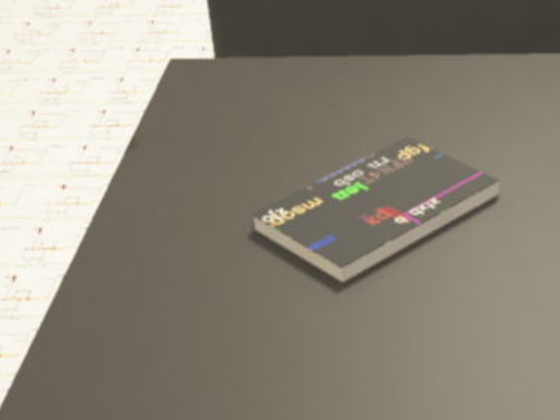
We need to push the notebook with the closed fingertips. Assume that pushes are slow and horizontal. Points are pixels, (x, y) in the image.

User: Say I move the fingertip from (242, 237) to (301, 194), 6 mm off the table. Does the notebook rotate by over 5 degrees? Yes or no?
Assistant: Yes

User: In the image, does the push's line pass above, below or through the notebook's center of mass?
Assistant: Above it

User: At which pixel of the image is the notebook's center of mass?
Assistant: (377, 204)
